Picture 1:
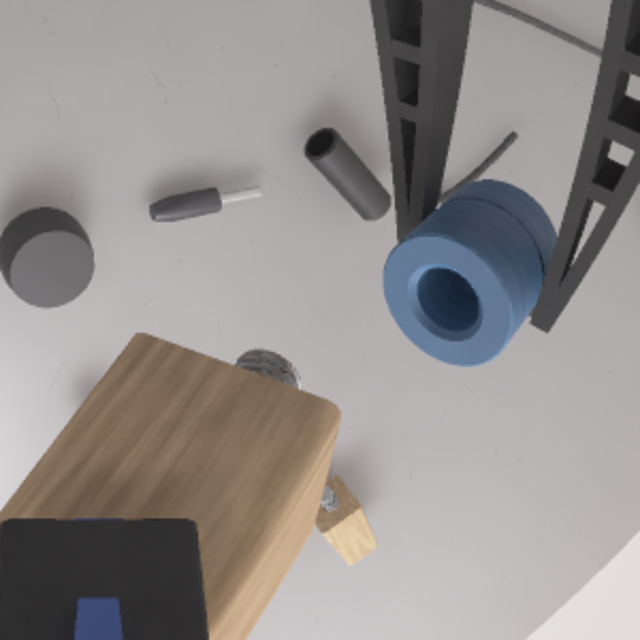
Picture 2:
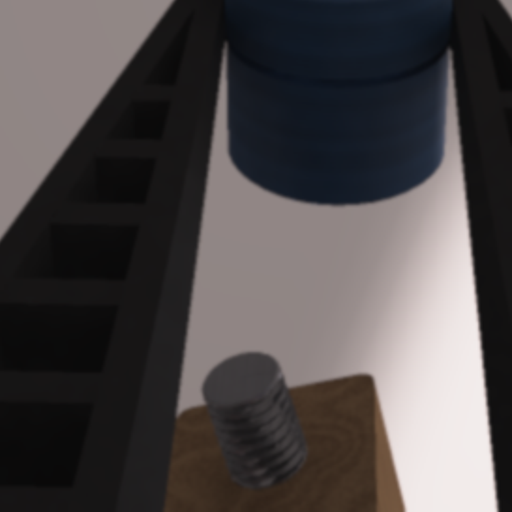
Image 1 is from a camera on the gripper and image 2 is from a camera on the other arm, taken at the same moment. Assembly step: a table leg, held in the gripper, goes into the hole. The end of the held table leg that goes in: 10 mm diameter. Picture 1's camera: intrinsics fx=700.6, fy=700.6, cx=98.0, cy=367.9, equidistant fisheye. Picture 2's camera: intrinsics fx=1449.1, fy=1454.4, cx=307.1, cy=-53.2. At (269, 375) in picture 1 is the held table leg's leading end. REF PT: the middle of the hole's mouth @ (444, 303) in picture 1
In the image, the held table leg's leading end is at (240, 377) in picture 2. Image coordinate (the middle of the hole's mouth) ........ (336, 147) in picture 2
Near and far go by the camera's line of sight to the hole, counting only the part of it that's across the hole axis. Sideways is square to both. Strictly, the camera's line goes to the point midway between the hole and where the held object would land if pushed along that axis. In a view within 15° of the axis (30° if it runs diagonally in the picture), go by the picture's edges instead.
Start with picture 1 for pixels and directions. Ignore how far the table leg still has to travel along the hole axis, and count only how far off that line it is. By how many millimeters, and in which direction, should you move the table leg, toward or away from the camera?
4.2 mm toward the camera

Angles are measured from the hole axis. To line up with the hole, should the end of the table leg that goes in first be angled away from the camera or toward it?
toward

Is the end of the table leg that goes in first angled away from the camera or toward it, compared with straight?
away

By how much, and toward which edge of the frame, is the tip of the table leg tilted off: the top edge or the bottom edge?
13° toward the top edge

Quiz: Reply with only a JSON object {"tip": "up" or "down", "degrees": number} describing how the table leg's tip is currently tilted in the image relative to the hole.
{"tip": "up", "degrees": 13}
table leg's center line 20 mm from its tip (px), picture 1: (201, 482)
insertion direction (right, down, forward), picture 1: [0.75, -0.53, 0.40]
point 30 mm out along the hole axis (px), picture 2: (332, 368)
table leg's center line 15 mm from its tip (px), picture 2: (274, 476)
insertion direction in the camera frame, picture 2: [0.01, -0.92, -0.40]
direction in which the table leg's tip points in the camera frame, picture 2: [-0.26, -0.90, -0.35]
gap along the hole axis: 31.2 mm
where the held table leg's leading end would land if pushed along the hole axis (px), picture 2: (236, 147)
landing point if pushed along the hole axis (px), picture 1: (387, 271)

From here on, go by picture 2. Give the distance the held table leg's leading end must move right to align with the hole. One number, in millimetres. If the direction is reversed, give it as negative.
10.8

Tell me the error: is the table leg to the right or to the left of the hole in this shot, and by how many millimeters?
To the left, 10.8 millimeters

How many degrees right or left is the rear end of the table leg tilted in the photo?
15° right.

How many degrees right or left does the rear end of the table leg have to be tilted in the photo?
15° left.
